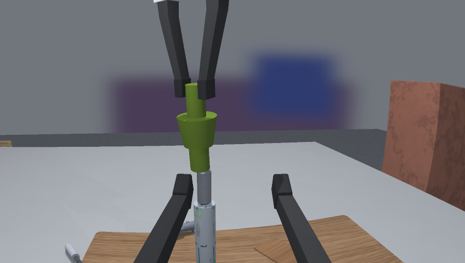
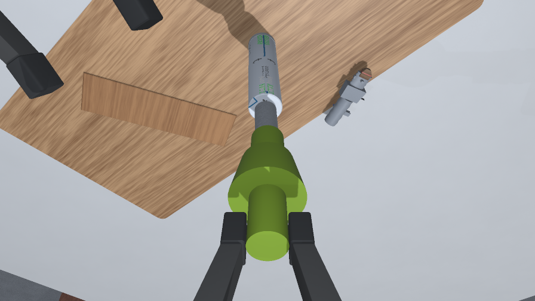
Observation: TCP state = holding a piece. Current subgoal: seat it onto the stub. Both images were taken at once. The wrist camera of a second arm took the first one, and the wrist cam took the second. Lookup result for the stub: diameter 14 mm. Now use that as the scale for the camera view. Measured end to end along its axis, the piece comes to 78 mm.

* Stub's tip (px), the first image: (204, 169)
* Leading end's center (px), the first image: (200, 168)
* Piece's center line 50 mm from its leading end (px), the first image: (196, 116)
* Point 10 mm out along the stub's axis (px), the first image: (203, 159)
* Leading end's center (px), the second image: (267, 139)
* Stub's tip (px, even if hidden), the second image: (267, 143)
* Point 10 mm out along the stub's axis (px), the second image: (268, 155)
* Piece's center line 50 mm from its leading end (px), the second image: (267, 198)
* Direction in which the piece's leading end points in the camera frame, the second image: [0.00, -0.55, 0.83]
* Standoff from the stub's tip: 3 mm
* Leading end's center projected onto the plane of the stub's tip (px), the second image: (267, 135)
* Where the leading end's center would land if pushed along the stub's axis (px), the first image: (200, 171)
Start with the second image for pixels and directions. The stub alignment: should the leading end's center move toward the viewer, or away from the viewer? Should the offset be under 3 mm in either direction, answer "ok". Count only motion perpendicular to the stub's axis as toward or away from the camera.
Away
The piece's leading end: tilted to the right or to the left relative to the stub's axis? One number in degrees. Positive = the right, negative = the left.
2
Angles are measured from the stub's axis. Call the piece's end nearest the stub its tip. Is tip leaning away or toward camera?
away
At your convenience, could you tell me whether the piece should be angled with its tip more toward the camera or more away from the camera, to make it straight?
Toward
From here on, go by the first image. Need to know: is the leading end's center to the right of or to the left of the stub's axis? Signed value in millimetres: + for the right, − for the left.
-4
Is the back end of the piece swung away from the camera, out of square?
No
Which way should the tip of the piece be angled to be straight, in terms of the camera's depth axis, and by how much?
Toward the camera, 8°
